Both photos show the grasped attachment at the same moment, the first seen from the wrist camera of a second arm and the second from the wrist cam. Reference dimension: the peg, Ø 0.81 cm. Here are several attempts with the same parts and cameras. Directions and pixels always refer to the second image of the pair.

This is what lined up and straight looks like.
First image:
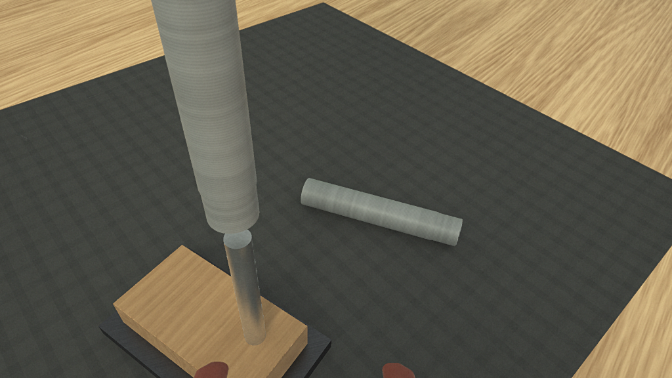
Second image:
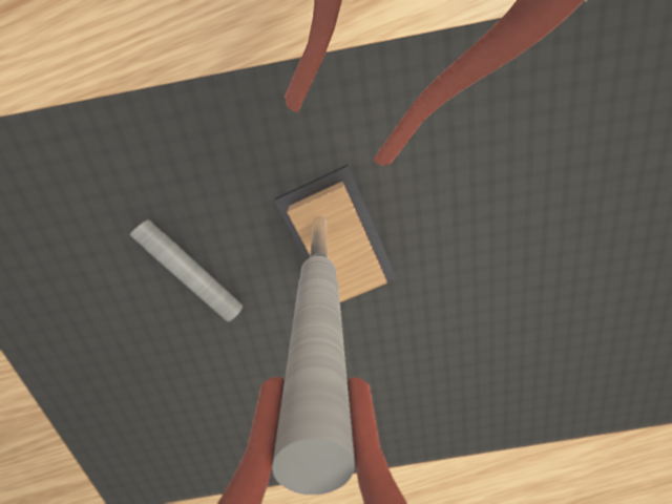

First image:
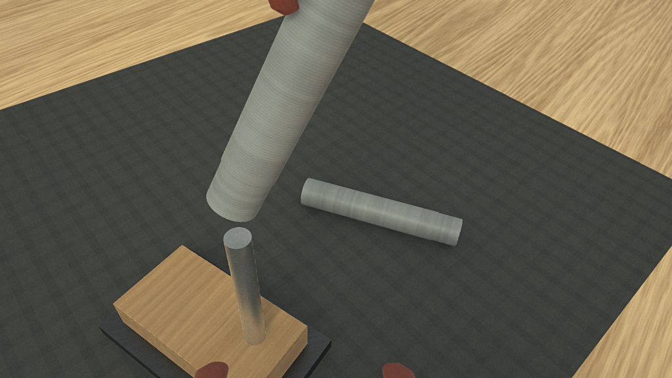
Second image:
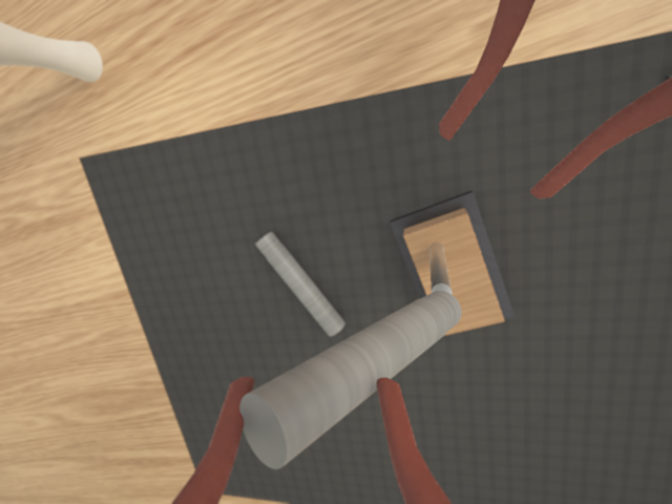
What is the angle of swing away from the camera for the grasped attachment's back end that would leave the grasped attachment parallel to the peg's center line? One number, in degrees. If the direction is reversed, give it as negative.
11
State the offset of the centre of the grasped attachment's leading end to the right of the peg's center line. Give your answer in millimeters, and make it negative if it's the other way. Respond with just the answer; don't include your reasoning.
-0.2
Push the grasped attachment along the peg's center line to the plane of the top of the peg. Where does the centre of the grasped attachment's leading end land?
(441, 292)
